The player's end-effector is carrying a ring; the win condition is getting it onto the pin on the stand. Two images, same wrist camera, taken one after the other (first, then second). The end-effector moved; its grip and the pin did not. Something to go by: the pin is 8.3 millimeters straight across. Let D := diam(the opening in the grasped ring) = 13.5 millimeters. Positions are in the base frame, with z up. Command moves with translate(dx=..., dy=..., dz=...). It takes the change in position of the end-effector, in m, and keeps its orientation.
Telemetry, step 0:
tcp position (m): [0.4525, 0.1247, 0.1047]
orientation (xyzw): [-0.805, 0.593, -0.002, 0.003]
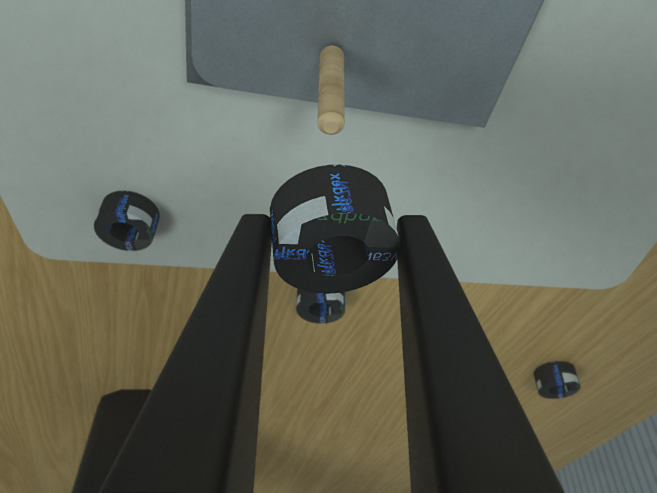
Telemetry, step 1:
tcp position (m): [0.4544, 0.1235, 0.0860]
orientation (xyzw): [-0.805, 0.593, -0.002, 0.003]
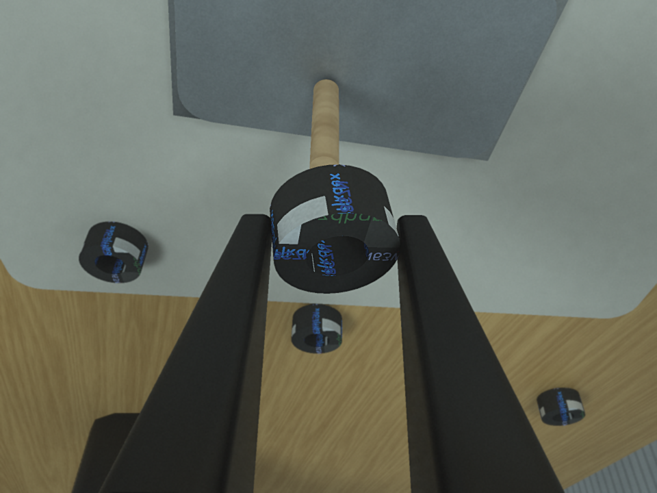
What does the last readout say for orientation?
[-0.805, 0.593, -0.002, 0.003]
